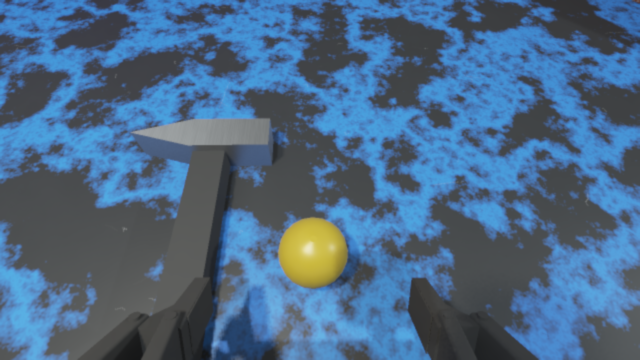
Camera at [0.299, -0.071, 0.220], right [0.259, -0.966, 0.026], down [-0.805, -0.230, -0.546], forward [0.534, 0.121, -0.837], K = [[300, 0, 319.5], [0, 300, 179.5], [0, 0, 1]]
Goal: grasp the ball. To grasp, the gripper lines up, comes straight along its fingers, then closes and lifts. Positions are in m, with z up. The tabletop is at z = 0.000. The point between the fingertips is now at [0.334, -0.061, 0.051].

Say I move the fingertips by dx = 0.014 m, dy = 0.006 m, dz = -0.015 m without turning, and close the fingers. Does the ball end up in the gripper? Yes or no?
No
